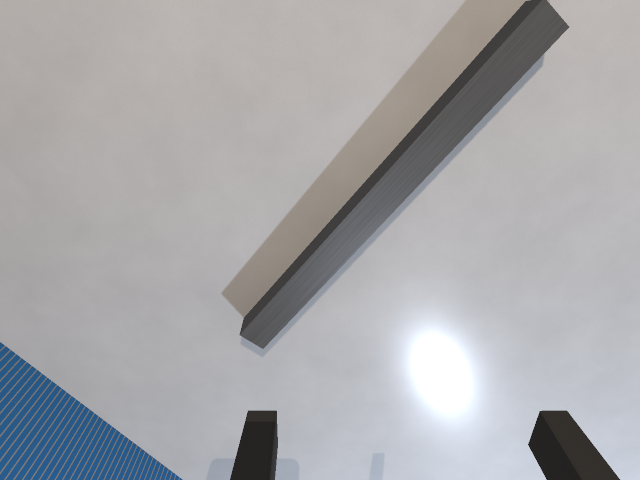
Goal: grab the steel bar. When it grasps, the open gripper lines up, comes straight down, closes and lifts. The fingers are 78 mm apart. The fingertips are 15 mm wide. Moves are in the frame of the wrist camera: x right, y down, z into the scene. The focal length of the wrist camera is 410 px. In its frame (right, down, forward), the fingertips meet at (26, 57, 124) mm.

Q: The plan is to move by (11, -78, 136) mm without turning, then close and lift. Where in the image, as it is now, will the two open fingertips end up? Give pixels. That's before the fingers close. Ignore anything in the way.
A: (317, 205) and (440, 207)

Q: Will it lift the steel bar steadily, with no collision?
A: No.

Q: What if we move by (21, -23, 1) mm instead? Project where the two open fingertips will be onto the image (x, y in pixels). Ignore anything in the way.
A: (347, 352) and (600, 353)

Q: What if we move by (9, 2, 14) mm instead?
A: (308, 413) and (537, 413)
